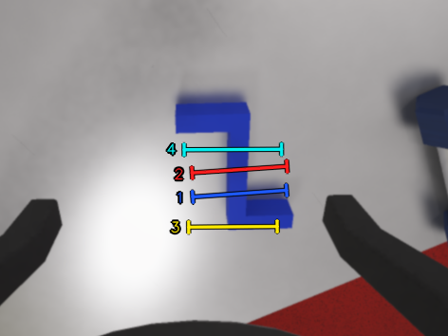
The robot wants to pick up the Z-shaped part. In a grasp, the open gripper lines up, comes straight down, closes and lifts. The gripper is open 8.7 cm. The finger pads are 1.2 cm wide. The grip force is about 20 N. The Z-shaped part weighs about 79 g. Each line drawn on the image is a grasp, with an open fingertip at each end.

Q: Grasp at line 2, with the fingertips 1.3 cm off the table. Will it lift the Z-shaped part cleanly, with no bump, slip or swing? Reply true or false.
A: true
